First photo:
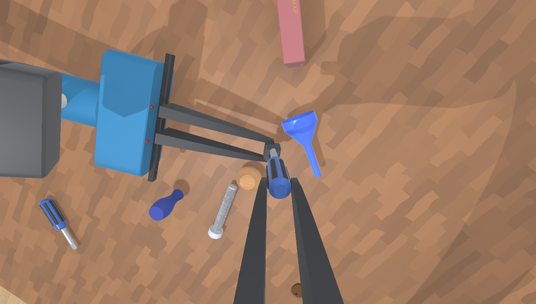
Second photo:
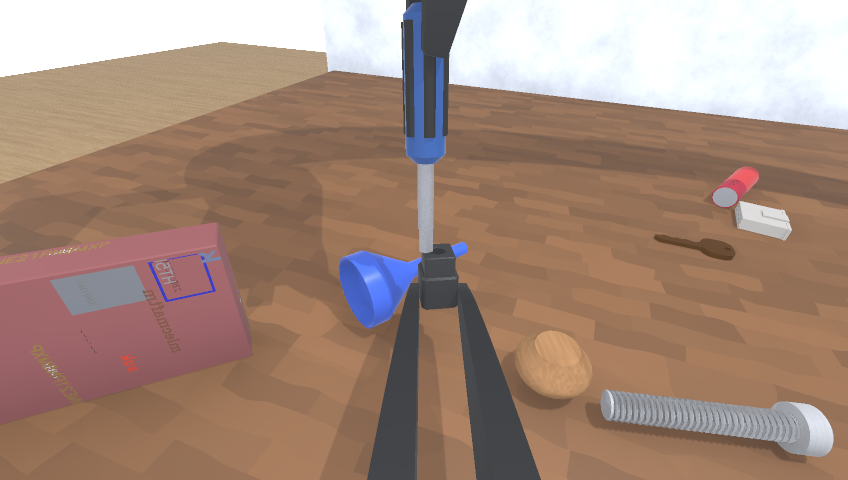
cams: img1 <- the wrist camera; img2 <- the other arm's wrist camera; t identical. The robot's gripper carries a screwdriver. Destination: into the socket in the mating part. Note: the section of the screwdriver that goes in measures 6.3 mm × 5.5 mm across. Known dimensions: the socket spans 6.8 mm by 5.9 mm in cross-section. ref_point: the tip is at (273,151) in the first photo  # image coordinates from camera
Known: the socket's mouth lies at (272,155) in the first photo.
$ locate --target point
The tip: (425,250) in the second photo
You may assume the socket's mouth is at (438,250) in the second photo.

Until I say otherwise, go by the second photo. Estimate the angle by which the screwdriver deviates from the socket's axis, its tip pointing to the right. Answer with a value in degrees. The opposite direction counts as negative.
0
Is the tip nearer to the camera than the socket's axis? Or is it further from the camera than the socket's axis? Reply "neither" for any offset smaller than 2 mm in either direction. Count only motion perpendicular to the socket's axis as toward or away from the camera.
neither
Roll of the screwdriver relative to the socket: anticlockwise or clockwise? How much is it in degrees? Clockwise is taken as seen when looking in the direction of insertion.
Unclear from this view: somewhere between 28° clockwise and 3° anticlockwise. A closer look or another angle would help.
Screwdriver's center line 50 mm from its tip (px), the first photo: (276,169)
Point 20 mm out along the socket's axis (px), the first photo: (272,162)
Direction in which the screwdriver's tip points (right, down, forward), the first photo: [-0.03, -0.29, 0.96]
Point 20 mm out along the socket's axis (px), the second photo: (438,205)
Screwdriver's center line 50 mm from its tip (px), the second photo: (425,126)
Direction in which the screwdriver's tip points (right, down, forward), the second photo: [0.00, 0.92, 0.40]
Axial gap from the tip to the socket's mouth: 0 mm
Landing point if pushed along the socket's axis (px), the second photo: (425,251)
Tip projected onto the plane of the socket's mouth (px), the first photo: (273,150)
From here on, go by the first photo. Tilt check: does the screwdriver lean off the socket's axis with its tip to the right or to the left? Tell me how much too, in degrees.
Left, 1°
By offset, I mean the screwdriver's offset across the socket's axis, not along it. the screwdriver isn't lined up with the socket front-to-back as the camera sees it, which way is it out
forward, toward the camera
